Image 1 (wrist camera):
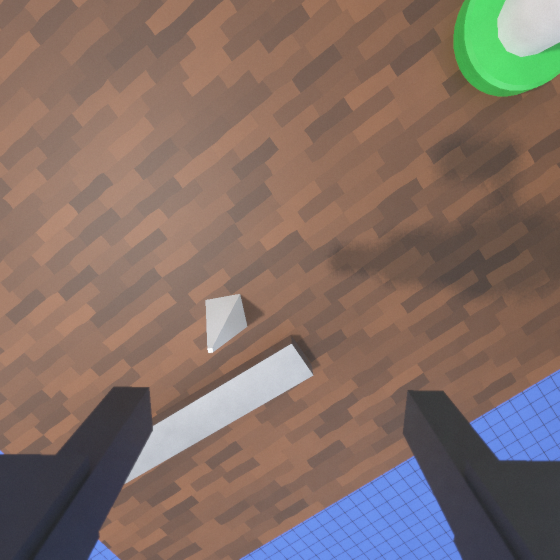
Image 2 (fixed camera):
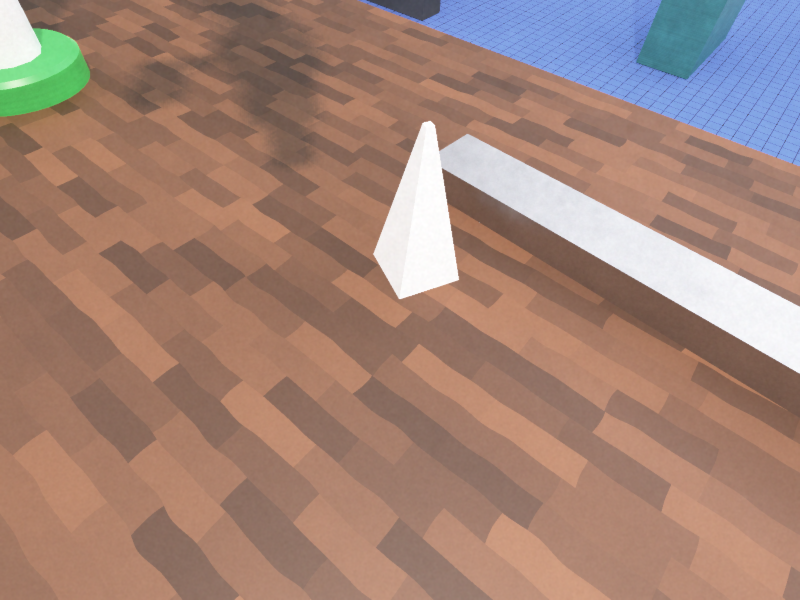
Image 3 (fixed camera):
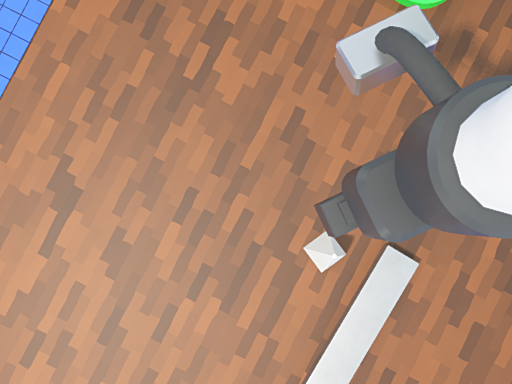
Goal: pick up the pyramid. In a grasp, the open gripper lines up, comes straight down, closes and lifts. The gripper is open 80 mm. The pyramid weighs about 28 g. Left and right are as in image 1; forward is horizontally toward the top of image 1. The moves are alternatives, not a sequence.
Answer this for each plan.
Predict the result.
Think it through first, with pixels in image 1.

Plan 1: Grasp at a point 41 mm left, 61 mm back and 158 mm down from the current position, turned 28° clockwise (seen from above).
Open fingertips: (181, 335) and (271, 380)
Their height above the table: 58 mm
Way in: clear.
The fingers overlap it by 19 mm from their tips.
They only catch its edge, so the first finger pushes it aside.
Answer: A finger catches its edge, and pushes it aside.

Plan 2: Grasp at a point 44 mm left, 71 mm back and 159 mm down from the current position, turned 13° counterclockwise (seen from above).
Open fingertips: (176, 378) and (273, 358)
Their height above the table: 56 mm
Way in: clear.
Between the pads: nothing. They close 13 mm to the side of it.
Answer: The fingers miss it, and close on air.

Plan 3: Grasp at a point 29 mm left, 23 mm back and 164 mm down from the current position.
Open fingertips: (190, 310) and (293, 311)
Their height above the table: 52 mm
Way in: clear.
Between the pads: nothing. They close 5 mm to the side of it.
Answer: The fingers miss it, and close on air.
